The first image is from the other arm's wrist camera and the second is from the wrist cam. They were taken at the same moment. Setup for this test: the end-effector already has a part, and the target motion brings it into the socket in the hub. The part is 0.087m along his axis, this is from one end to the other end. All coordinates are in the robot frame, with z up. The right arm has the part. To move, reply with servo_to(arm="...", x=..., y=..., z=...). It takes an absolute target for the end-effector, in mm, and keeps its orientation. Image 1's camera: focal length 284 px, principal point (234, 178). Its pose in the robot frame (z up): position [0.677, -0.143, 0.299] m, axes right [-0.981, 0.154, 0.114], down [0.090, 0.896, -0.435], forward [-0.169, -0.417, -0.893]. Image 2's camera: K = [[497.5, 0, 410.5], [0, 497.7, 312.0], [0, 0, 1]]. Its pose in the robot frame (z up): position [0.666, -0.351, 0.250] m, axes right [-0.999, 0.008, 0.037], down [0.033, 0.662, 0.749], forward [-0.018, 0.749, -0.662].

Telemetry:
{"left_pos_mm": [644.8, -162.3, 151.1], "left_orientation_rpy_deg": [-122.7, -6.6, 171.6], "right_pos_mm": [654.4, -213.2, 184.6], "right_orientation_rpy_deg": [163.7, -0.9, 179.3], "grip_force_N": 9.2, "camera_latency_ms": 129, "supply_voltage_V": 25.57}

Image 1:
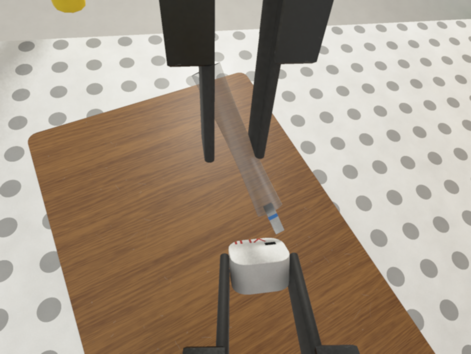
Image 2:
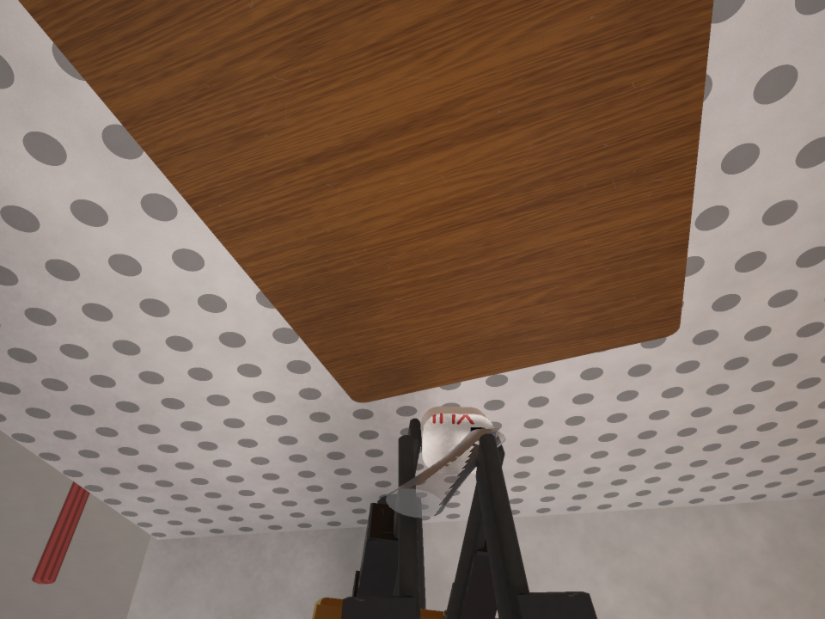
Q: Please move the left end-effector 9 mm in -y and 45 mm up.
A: servo_to(arm="left", x=644.8, y=-171.3, z=196.1)

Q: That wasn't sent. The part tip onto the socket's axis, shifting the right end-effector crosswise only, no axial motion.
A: servo_to(arm="right", x=660.0, y=-212.4, z=185.5)
